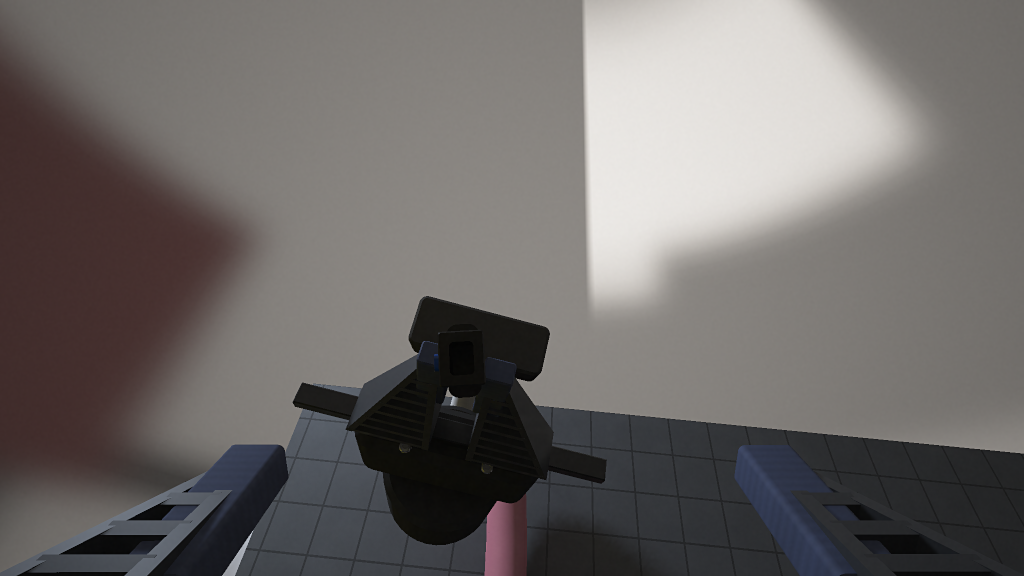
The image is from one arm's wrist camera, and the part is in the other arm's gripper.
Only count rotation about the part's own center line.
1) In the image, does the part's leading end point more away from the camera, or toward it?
Toward
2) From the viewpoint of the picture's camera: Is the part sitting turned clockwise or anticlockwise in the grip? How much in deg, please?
Anticlockwise, 17.8 degrees
